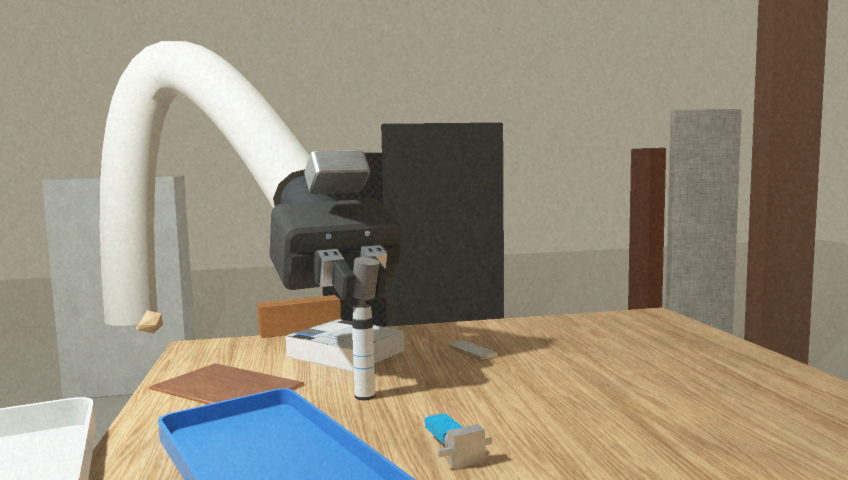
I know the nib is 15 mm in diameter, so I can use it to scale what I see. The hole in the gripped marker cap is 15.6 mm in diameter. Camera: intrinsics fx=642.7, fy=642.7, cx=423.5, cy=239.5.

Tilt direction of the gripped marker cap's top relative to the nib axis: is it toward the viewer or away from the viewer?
Toward
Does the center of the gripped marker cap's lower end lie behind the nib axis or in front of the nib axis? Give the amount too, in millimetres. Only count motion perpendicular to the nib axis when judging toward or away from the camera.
Unclear from this view: somewhere between 11 mm in front and 4 mm behind. I'd look again from closer, or from another side.
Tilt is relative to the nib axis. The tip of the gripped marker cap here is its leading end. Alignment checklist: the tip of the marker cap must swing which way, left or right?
right
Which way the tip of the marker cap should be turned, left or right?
It should be turned to the right.
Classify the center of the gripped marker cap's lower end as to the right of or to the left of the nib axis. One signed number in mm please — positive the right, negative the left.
+1
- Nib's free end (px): (361, 299)
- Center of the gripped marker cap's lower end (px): (362, 295)
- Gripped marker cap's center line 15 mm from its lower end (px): (364, 277)
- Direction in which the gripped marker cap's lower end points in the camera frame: [-0.14, 0.96, 0.25]
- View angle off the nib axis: 78°
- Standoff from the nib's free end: 2 mm
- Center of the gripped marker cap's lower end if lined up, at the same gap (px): (361, 296)
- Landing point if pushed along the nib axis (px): (362, 298)
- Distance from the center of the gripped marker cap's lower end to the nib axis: 2 mm
